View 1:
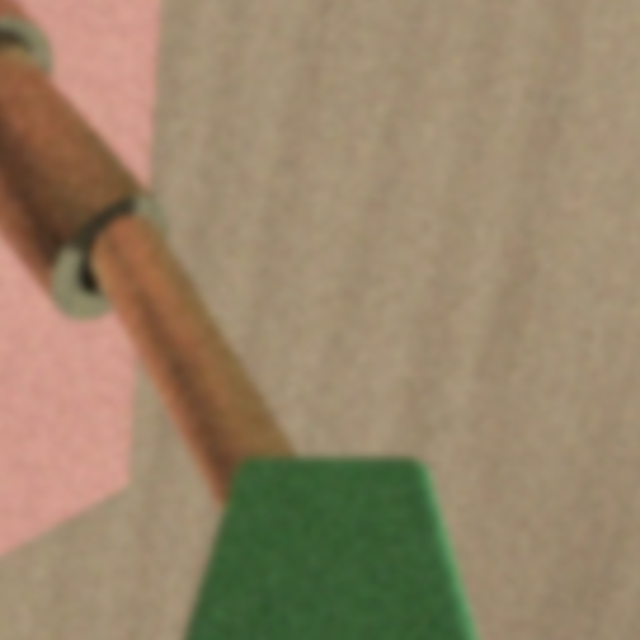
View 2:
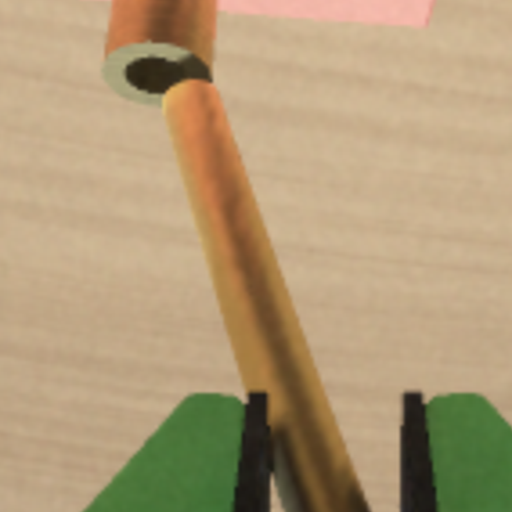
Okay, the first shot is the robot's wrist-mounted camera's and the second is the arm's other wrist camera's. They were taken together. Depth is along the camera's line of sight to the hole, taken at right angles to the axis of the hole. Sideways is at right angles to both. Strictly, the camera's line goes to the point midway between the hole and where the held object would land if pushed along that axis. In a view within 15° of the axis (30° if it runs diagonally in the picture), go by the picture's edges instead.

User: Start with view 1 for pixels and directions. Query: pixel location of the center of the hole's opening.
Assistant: [111, 258]
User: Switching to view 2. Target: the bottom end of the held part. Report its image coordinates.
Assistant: [190, 101]
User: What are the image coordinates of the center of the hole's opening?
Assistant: [156, 76]
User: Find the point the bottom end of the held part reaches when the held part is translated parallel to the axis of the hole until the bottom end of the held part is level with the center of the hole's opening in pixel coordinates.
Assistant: [192, 75]
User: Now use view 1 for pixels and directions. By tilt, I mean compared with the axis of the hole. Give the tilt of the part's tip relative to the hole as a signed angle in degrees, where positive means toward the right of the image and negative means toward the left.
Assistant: +5.4°
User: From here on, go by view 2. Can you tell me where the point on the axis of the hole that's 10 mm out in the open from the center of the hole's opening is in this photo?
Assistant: [146, 167]
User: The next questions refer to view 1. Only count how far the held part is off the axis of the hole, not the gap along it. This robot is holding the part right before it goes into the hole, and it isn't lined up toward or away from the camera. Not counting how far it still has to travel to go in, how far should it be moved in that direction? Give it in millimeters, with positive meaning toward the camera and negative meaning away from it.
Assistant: -3.2 mm
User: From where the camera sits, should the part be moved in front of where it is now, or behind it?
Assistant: behind
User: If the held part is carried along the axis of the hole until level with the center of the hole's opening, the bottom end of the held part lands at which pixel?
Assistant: [106, 225]
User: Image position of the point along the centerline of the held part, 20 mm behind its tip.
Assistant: [218, 410]
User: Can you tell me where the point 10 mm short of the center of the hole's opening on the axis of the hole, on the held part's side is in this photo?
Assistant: [186, 350]
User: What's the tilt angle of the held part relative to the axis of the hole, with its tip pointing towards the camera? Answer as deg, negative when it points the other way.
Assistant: -20.7
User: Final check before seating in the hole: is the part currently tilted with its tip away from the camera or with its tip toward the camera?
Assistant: It is tilted with its tip 20.7° away from the camera.
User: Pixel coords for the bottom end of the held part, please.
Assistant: [127, 251]
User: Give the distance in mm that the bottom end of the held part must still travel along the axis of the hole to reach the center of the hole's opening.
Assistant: 2.9 mm
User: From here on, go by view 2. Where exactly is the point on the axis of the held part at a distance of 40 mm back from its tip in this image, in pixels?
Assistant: [309, 462]
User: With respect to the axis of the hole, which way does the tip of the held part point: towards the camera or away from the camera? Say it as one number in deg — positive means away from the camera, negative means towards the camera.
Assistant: 16.3
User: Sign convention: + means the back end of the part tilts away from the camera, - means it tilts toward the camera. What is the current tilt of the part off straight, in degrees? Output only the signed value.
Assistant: -16.3
